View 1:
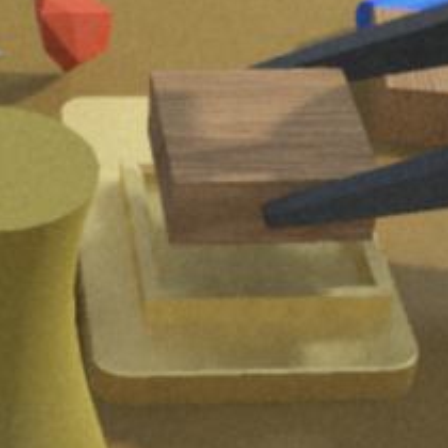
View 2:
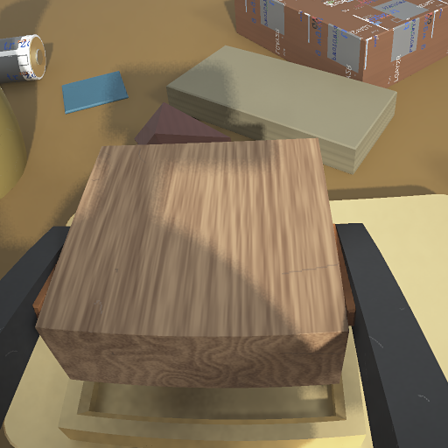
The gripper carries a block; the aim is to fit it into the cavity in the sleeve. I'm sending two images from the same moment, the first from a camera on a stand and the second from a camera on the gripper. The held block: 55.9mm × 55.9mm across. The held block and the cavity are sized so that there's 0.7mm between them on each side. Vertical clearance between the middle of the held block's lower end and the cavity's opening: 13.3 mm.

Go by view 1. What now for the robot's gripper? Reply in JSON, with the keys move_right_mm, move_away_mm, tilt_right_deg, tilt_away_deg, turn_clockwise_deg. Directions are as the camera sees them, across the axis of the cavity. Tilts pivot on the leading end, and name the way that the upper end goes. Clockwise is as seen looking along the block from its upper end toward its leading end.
{"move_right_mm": 0.3, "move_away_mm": 0.1, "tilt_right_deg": 1, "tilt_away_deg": 1, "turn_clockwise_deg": 0}
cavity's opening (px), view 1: [251, 222]
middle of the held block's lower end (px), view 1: [255, 184]
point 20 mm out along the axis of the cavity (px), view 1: [259, 164]
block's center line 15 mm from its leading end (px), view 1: [260, 140]
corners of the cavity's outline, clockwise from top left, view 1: [142, 166], [329, 167], [368, 282], [165, 285]
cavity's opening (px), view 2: [214, 313]
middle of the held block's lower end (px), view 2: [208, 282]
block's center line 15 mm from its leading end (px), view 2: [200, 240]
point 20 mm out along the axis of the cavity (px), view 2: [205, 266]
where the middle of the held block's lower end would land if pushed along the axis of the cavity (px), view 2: [214, 312]
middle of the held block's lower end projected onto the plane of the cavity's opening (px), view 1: [250, 222]
